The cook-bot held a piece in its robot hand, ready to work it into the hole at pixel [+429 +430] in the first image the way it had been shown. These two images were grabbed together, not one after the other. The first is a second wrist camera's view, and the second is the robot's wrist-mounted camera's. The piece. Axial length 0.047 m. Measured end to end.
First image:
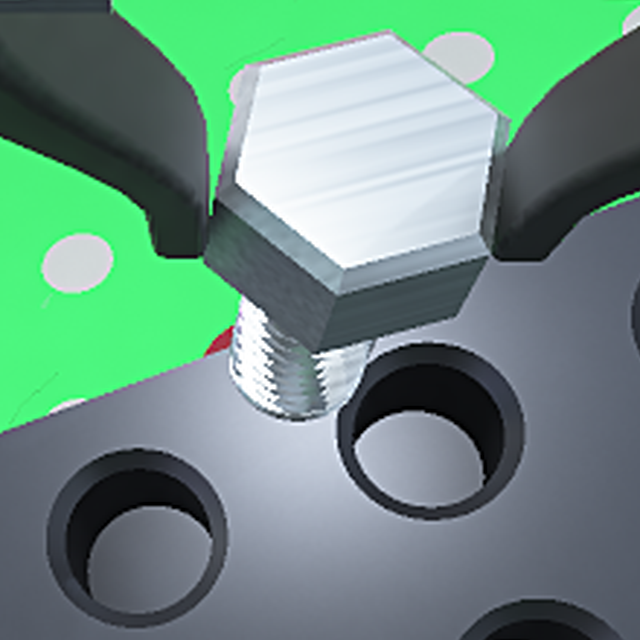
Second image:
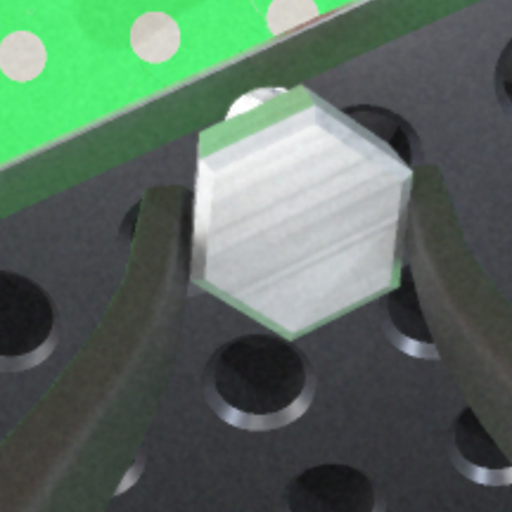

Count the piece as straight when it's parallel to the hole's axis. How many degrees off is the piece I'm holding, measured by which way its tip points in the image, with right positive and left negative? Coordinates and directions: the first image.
-7°
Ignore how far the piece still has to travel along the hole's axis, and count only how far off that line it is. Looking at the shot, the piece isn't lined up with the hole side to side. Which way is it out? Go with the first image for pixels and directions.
Left
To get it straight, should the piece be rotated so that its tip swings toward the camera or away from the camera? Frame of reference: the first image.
Away from the camera
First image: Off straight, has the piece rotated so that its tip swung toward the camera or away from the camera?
Toward the camera
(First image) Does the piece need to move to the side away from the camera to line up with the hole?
No
